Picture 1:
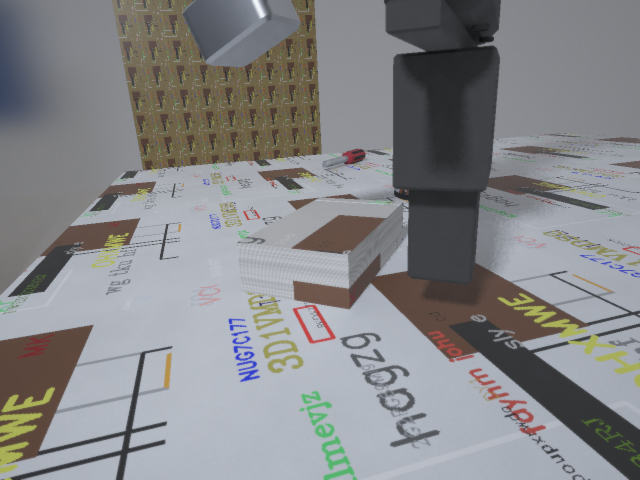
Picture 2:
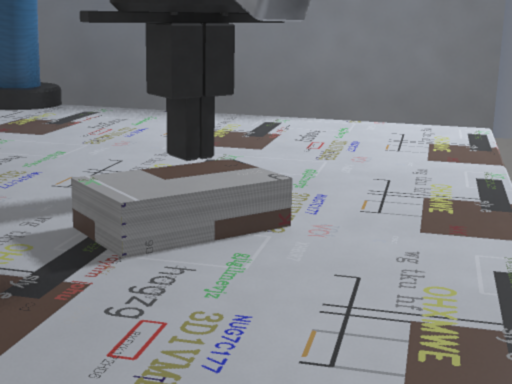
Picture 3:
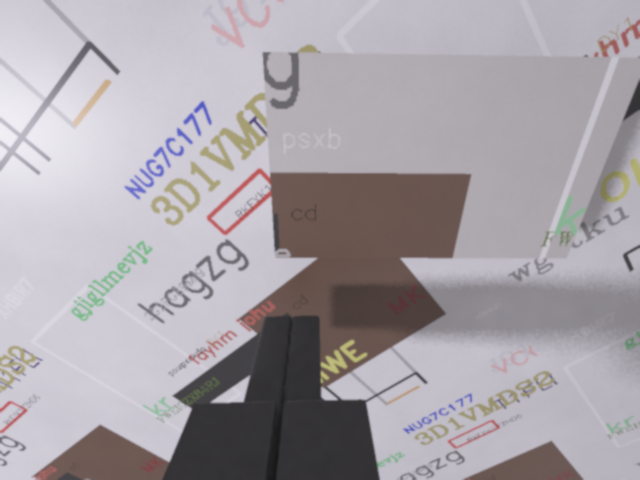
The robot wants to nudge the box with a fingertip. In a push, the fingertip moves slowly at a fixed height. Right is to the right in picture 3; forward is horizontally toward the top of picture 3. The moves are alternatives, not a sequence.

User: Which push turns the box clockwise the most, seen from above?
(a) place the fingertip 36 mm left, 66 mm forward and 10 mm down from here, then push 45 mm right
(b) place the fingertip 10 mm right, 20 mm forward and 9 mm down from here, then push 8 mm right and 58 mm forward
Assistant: (b)
